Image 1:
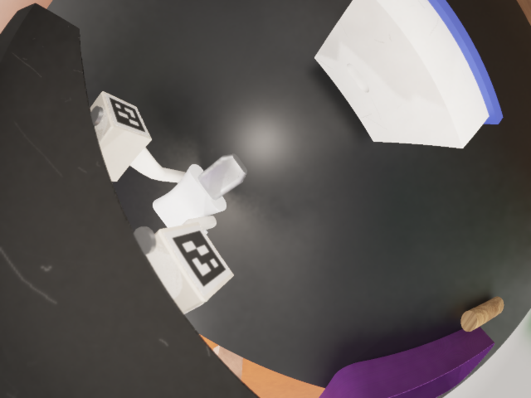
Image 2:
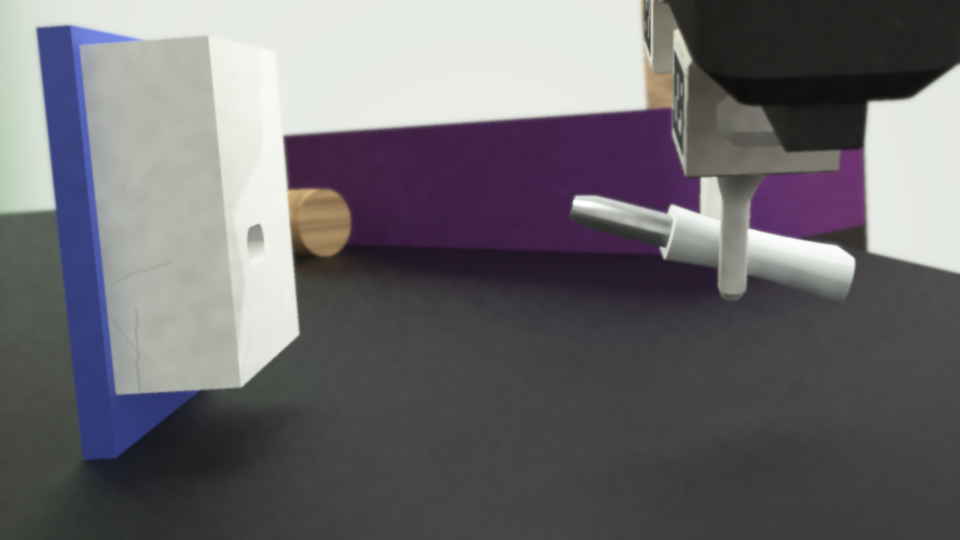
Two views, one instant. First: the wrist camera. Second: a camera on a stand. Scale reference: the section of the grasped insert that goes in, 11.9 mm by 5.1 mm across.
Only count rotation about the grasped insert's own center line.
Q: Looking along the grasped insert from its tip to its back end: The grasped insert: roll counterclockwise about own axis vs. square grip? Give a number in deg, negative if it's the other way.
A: 17
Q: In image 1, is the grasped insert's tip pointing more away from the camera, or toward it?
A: Toward
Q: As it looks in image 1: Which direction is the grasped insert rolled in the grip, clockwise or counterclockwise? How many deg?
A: Counterclockwise, 17 deg
